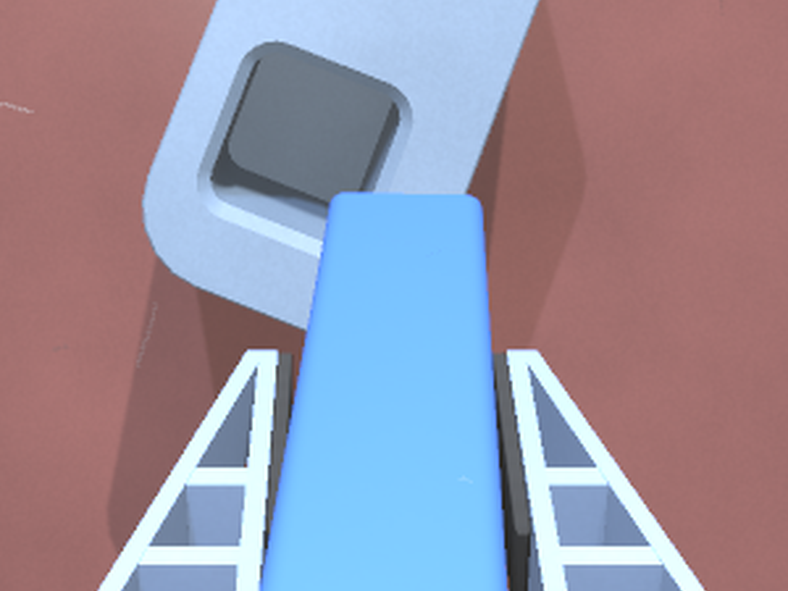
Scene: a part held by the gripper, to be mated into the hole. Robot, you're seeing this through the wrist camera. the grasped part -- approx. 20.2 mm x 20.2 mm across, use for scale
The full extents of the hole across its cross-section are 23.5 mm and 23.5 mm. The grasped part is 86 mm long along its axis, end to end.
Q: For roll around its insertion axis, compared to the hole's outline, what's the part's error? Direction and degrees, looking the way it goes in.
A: Counterclockwise 21°
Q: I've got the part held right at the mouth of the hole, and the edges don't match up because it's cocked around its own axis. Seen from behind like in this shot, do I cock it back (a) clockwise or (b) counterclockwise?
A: a
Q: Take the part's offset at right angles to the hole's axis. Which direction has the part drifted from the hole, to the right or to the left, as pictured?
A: It has drifted to the right.
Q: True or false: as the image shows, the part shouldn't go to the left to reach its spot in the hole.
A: False
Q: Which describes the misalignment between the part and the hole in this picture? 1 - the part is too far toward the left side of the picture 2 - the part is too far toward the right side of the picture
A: 2
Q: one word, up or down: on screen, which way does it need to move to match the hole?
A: up
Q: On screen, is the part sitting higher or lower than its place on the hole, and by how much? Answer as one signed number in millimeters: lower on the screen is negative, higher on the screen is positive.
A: -12 mm
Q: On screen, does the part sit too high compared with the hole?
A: No
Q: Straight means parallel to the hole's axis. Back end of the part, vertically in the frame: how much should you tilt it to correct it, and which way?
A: 13°, up
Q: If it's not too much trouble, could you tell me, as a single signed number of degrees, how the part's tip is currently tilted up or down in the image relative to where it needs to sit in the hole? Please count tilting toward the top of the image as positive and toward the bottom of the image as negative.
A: +13°
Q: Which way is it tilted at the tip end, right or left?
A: right
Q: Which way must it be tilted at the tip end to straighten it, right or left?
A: left
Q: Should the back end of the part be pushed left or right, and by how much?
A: Right, 4°
